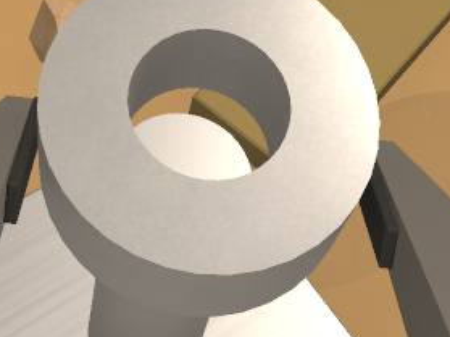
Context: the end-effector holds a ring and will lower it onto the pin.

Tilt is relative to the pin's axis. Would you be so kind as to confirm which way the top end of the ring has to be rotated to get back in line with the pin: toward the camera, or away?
Away

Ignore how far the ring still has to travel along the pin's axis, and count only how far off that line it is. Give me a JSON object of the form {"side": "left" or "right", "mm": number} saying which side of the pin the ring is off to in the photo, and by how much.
{"side": "right", "mm": 1.4}
